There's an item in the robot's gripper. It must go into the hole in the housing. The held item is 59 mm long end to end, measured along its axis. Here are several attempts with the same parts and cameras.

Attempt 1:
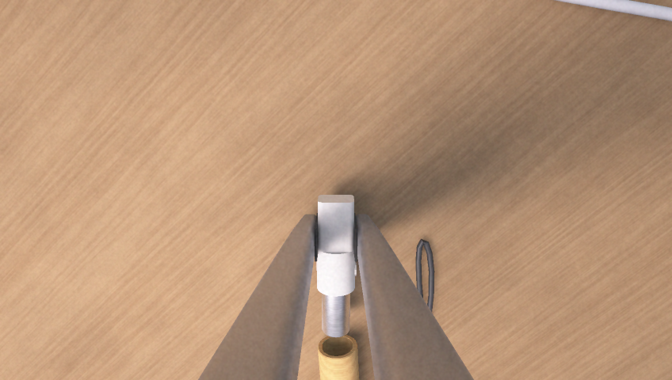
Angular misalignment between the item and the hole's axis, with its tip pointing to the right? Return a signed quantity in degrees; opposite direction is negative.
-3.4
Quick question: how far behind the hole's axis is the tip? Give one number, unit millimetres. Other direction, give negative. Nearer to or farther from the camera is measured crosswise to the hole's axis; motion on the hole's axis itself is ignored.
-1.9
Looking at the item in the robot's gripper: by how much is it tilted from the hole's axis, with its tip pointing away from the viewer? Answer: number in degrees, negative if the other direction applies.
0.2
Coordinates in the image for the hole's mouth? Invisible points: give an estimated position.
[337, 345]

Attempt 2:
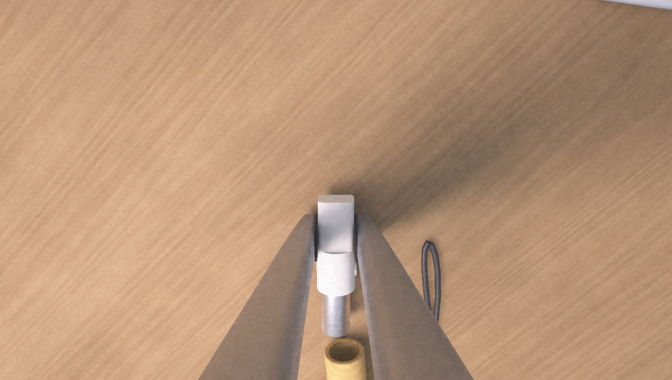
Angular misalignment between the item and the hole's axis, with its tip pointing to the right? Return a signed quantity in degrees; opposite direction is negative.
-5.1
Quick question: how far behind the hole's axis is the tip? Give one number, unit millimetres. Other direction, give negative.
0.7
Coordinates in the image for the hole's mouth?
[344, 350]

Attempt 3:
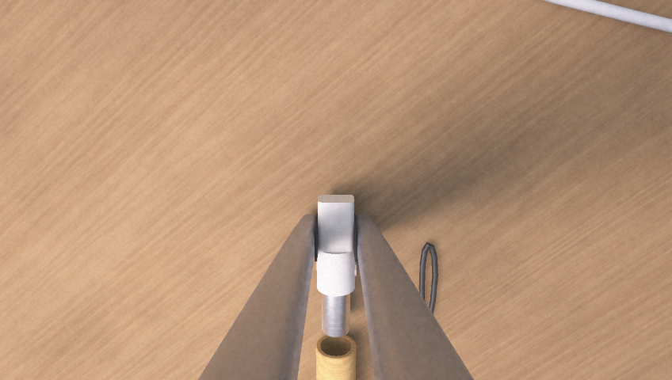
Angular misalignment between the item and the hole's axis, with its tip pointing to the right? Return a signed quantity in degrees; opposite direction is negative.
0.0
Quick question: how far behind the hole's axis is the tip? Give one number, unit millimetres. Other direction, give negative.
0.0
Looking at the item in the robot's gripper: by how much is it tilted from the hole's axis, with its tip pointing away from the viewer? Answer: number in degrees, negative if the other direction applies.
0.0
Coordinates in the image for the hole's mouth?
[336, 345]

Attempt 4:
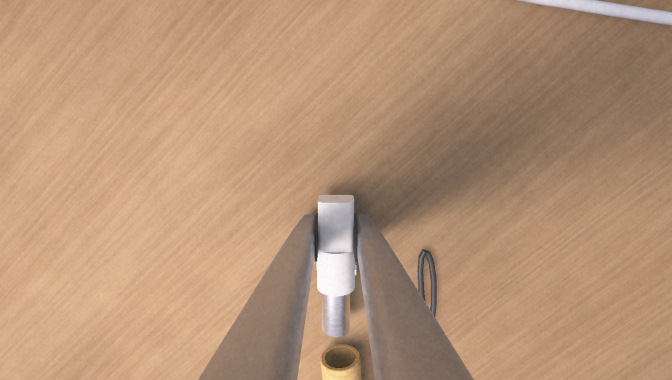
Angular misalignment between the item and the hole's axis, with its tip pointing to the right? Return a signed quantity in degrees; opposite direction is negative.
-4.4
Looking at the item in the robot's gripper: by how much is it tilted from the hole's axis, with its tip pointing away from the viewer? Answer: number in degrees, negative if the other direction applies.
-0.5
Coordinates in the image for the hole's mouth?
[340, 356]

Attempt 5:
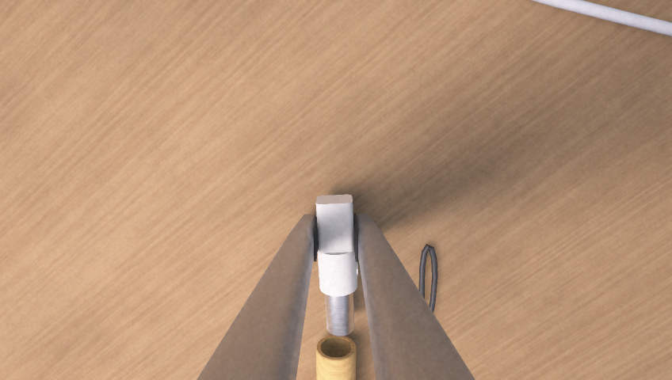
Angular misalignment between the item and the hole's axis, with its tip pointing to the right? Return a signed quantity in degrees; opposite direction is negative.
2.7
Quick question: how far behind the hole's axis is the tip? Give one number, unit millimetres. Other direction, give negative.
0.9
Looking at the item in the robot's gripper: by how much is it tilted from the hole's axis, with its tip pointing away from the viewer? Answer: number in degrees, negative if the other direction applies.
1.5
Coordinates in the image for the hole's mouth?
[336, 346]

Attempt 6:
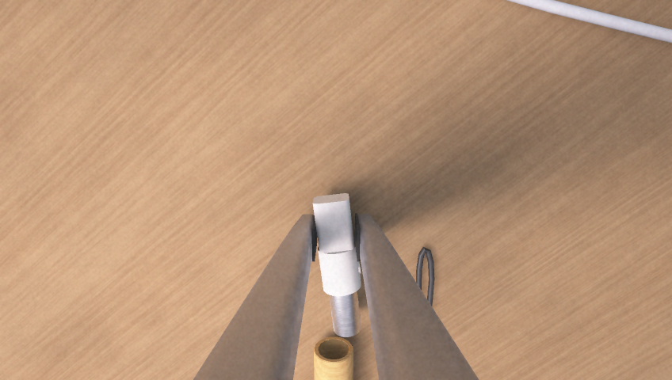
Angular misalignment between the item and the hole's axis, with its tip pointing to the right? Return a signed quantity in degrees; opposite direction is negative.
6.8
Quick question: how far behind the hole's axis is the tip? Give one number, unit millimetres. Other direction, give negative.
-1.6
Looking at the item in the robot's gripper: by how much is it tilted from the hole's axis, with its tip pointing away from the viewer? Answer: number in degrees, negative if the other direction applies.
-0.4
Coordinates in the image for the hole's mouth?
[333, 348]

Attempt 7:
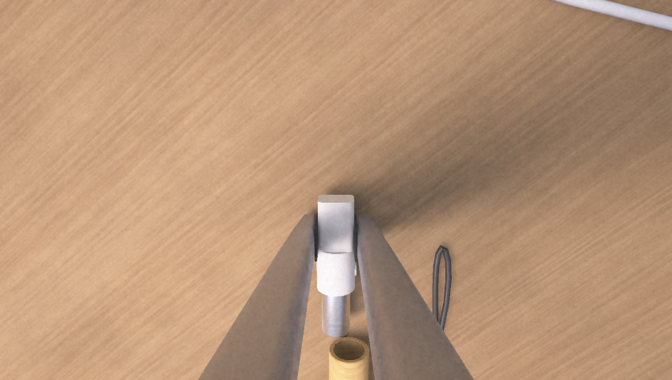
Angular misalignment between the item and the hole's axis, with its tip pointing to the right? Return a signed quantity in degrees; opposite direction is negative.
0.0
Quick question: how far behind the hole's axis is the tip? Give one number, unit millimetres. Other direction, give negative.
1.2
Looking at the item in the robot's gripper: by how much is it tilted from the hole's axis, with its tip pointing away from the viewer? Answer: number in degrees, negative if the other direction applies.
0.0
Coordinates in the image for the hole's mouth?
[348, 349]

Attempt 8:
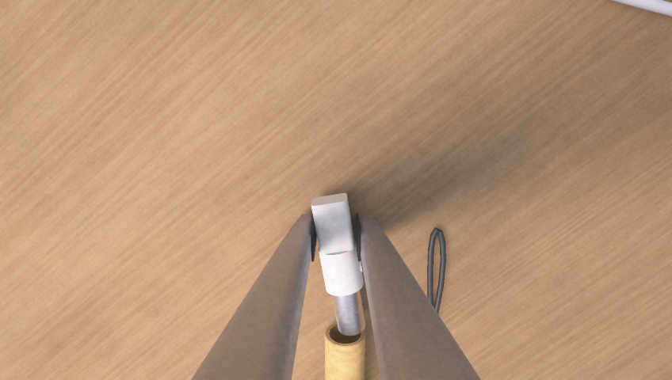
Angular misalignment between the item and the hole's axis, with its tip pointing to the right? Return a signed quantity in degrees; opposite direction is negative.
9.4
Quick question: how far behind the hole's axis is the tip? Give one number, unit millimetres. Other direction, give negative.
1.2
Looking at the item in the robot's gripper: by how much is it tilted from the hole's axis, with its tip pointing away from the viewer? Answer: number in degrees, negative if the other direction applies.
1.0
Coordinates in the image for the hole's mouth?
[345, 333]
